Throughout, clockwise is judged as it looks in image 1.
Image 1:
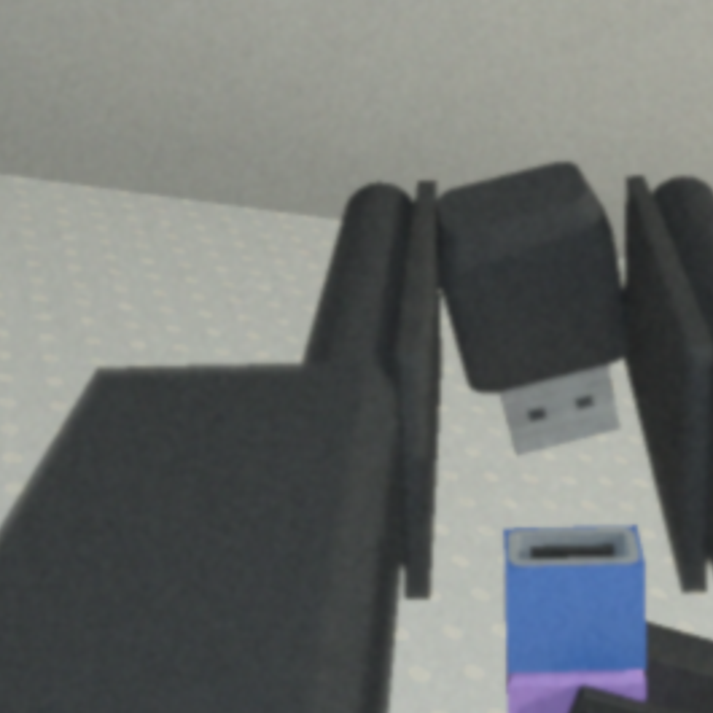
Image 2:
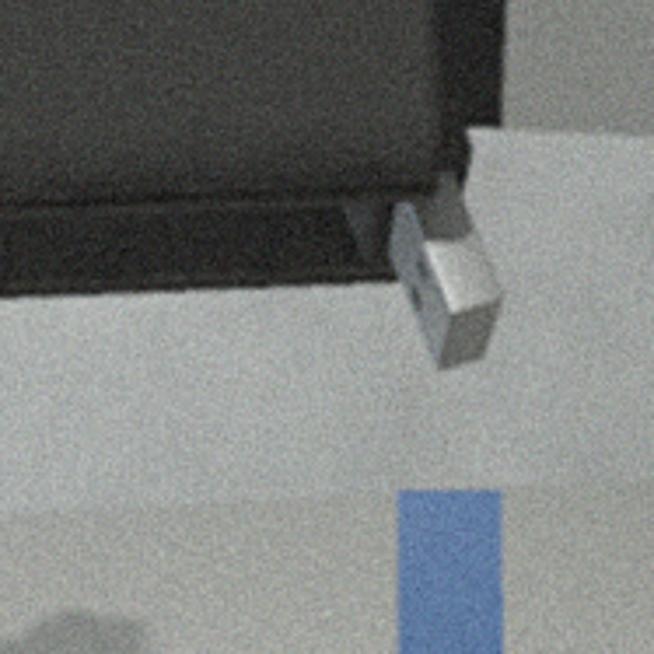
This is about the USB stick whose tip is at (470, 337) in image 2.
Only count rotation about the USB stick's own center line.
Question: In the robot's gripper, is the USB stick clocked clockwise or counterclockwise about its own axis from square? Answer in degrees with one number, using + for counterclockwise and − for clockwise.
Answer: 8.2
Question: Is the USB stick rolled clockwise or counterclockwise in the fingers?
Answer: Counterclockwise
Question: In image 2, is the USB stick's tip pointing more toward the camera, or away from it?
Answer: Toward
